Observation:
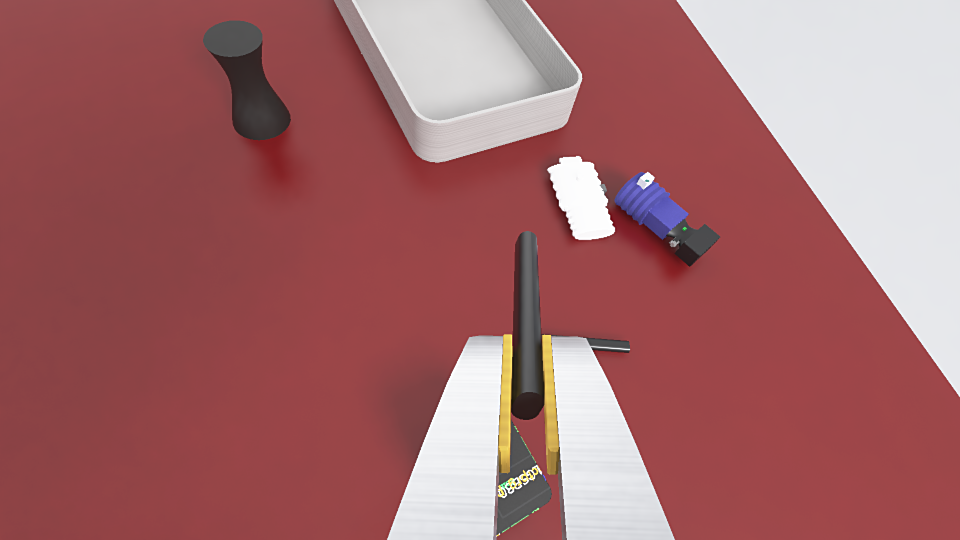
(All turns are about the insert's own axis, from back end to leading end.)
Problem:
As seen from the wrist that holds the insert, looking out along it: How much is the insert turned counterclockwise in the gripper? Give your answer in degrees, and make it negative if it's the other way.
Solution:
-22

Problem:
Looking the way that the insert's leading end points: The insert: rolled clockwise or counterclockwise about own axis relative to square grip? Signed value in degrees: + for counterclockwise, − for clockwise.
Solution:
-22

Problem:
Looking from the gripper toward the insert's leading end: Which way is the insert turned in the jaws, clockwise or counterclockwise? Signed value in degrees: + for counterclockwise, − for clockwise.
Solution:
-22
